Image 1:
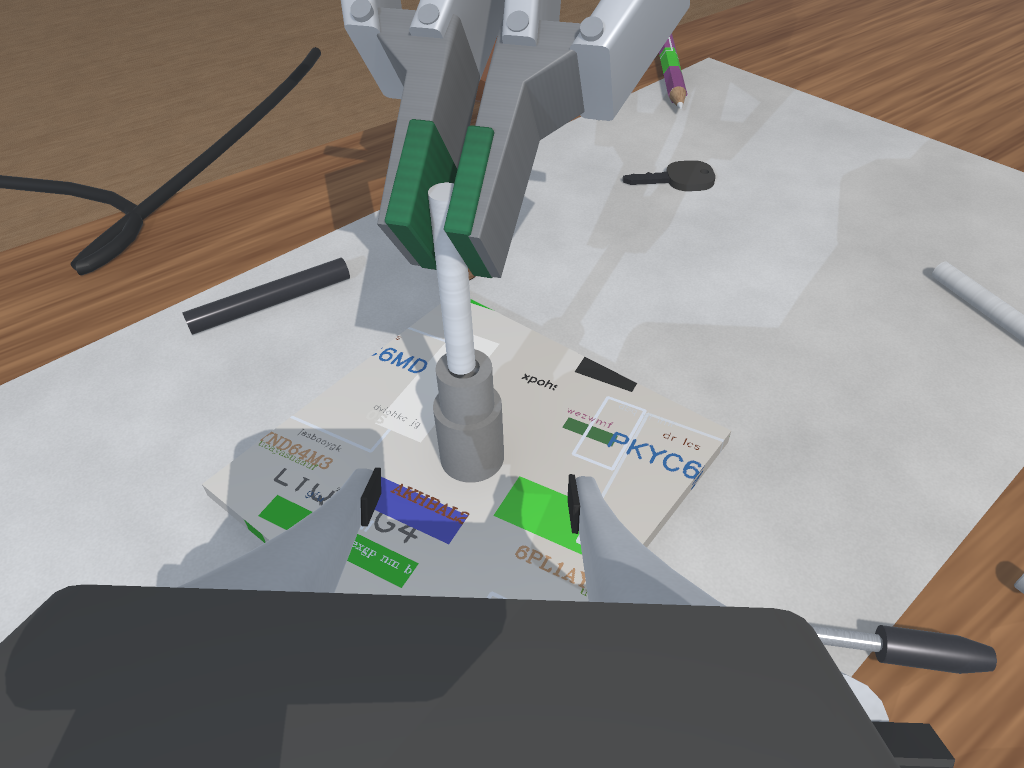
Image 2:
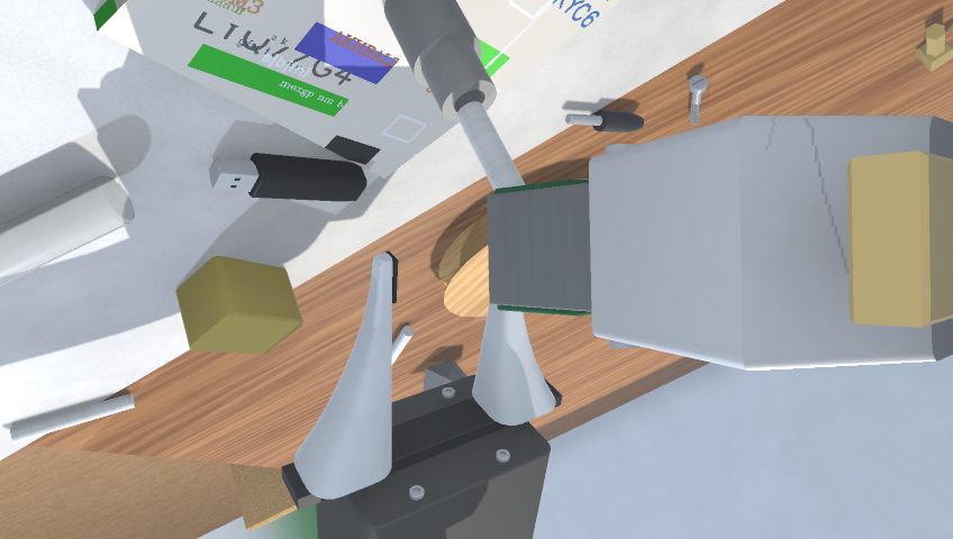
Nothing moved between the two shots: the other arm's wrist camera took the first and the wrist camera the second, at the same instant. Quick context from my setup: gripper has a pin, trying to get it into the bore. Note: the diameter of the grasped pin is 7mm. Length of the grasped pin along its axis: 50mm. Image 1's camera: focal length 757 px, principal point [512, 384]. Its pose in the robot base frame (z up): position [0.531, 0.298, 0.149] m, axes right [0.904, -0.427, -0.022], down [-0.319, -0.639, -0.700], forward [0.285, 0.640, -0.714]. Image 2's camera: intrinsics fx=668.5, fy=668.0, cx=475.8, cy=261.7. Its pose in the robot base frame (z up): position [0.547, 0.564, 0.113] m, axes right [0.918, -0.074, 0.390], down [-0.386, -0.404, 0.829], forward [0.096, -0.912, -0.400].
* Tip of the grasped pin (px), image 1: [461, 364]
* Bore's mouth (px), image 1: [463, 367]
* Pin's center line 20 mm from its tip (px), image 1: [455, 303]
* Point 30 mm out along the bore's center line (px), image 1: [454, 272]
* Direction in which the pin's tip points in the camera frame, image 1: [0.02, 0.70, 0.71]
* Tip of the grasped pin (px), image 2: [470, 111]
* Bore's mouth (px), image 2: [469, 102]
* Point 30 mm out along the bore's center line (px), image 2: [520, 198]
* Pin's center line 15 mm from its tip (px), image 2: [494, 158]
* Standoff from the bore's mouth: 2.1 mm
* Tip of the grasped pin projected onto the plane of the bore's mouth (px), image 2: [466, 105]
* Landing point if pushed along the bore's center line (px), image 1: [462, 370]

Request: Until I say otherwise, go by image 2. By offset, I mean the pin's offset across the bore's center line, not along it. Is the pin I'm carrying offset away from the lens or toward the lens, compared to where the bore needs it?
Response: It's offset away from the lens.

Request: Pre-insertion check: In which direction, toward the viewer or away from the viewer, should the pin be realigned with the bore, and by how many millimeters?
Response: Toward the viewer, 0.7 mm

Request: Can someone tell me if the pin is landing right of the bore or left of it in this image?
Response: It's landing left of it.

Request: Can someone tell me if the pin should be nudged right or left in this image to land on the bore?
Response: It should be nudged right.

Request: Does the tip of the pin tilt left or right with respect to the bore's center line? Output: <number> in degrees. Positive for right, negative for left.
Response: 0

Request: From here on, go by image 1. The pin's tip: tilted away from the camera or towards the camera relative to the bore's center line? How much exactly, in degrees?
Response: 0°
